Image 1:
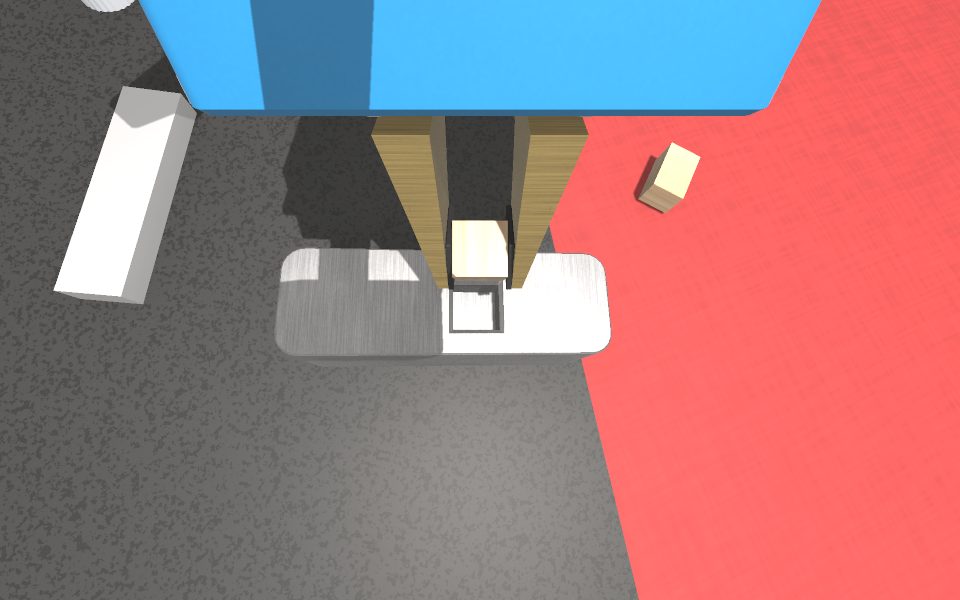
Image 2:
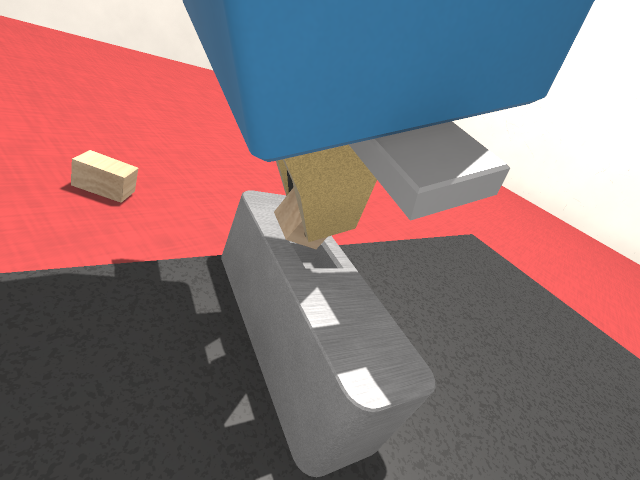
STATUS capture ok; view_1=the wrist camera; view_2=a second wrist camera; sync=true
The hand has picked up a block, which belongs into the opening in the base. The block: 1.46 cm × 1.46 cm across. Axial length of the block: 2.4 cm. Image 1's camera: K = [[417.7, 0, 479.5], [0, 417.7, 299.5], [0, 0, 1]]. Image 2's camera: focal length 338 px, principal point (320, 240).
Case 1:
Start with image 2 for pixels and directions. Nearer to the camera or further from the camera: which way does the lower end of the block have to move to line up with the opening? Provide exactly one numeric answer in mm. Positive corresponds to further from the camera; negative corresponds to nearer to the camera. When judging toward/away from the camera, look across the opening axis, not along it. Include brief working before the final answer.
Image 2: tip at (294, 231), opening at (315, 253)
Image 1: tip at (480, 257), opening at (476, 306)
Let g be the gap along the axis, d the offset away from image 2's camera, and s the offset to the right in image 2
s ≈ -10.8 mm
In image 2 it looks 3.9 mm out along the axis: 0.86 g + 0.51 d + 0.02 s = 3.9
In image 1 it looks -5.2 mm across the axis (right is positive): 0.97 d - 0.25 s = -5.2
Solving: g = 9.6 mm, d = -8.1 mm
Answer: 8.1

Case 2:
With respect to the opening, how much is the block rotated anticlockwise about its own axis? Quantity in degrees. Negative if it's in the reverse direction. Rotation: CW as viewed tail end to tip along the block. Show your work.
Across its tip, its midline runs from (279, 225) to (309, 236)
Matched to the opening, that would run from (279, 225) to (308, 235)
So it's rolled about 0°
Answer: 0

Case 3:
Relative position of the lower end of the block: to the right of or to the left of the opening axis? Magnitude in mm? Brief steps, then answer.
Tip at (294, 231), opening at (315, 253)
Gap along the axis ≈ 9.7 mm
Pushed straight in, it lands at (285, 251)
Its miss has a component of 27.6 px to the left
Scale that way ≈ 2.56 px/mm
Offset = 27.6 / 2.56 = 10.8 mm
Answer: Left, 10.8 mm

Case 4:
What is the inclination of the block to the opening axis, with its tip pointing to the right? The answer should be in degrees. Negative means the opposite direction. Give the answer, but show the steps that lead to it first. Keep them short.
Tip at (294, 231)
10 mm back along its center line: (311, 211)
If it were straight, that would be at (304, 208)
The difference has a component of 7.5 px to the right
At about 2.84 px/mm, that's 7.5 / 2.84 = 2.6 mm
Its tail end leans asin(2.6 / 10) = 15° that way, so its tip points to the left
Answer: -15

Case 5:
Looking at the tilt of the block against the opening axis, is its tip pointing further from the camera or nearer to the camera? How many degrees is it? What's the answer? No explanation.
Nearer, 4°

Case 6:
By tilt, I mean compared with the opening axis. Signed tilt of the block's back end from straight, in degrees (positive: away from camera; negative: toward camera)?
+4°
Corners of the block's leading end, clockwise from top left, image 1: (457, 234), (502, 234), (502, 280), (457, 280)
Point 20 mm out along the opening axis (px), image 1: (483, 290)
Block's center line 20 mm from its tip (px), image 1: (480, 250)
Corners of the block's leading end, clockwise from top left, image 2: (273, 212), (302, 223), (315, 249), (285, 240)
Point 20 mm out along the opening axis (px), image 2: (335, 211)
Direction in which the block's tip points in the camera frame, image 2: [-0.62, 0.68, 0.39]
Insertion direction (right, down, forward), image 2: [-0.39, 0.79, 0.48]
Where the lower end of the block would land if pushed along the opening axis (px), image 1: (476, 267)

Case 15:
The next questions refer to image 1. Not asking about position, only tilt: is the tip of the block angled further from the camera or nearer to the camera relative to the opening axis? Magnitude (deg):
Further, 16°

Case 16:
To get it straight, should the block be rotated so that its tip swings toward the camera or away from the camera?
Toward the camera

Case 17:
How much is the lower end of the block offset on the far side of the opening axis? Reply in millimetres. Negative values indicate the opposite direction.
12.8

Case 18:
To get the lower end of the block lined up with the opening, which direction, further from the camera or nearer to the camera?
Nearer
